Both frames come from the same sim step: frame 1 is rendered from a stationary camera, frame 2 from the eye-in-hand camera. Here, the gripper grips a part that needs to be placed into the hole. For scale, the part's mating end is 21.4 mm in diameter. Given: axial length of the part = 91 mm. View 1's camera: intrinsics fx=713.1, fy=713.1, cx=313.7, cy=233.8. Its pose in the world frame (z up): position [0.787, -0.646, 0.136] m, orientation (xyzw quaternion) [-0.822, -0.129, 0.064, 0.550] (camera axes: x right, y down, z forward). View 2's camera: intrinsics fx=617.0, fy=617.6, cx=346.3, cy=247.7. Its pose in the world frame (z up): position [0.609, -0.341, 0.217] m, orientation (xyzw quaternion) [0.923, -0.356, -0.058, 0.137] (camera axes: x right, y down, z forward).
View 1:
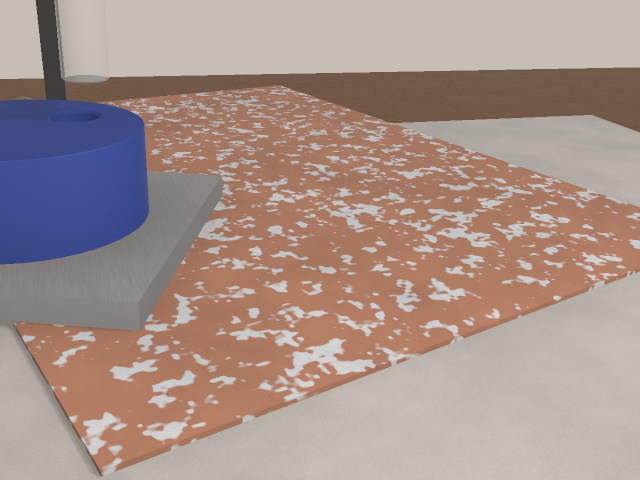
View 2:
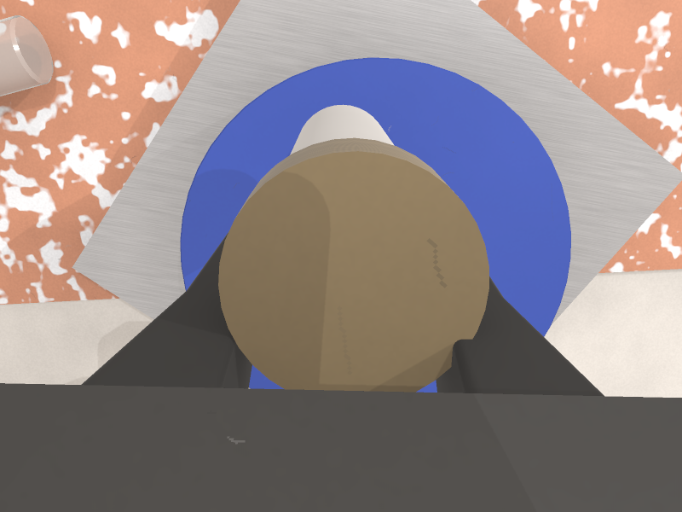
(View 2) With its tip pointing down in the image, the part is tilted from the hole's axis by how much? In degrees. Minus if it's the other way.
0
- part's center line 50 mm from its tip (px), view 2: (346, 195)
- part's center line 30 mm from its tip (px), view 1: (80, 12)
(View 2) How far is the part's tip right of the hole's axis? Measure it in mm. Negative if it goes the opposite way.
-0.1
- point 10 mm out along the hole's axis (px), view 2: (343, 173)
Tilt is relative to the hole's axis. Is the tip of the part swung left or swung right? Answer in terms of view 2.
It's swung left.
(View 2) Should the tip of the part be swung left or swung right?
It should be swung right.
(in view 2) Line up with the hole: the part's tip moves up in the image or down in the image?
down
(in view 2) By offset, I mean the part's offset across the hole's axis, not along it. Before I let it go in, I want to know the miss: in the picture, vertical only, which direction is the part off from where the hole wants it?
Up
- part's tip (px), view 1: (85, 79)
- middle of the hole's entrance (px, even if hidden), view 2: (343, 166)
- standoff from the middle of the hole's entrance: 16.7 mm
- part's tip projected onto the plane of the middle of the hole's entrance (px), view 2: (343, 141)
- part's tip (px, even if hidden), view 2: (342, 150)
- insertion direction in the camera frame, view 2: [0.01, -0.29, 0.96]
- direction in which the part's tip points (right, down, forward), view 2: [-0.02, -0.29, 0.96]
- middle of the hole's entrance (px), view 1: (74, 115)
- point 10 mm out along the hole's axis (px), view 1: (72, 94)
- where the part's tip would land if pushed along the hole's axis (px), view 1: (88, 114)
